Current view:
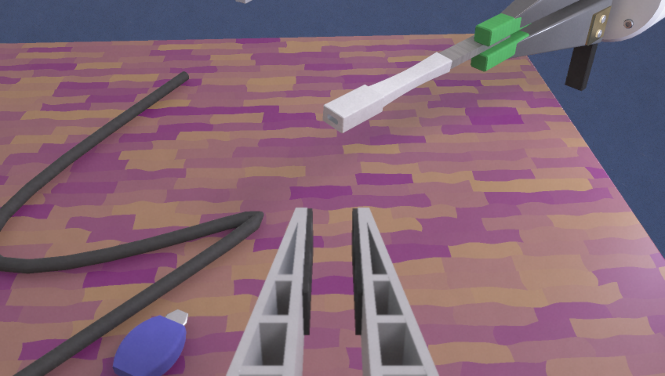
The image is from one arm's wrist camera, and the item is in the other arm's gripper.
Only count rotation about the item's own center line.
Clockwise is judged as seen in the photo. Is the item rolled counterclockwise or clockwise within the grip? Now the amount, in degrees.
Clockwise, 6.4°

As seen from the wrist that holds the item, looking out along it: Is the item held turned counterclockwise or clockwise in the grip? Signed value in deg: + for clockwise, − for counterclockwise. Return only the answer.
-6.4

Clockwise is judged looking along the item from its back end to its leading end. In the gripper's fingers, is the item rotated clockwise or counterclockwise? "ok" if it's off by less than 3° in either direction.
Counterclockwise

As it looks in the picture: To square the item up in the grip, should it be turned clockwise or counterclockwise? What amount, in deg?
Counterclockwise, 6.4°
